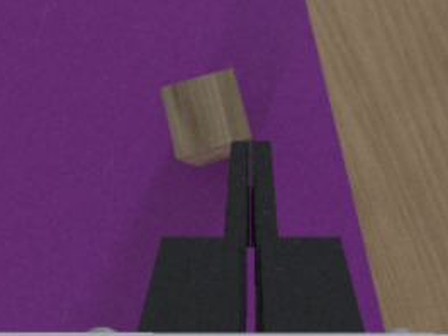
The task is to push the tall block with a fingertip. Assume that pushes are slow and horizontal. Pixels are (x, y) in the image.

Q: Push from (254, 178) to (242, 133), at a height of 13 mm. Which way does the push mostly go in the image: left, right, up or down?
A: up

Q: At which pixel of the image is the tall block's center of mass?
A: (213, 124)

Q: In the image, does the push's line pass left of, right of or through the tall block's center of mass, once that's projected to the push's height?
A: Right of it

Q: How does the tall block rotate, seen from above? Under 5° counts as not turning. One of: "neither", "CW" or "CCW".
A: CCW
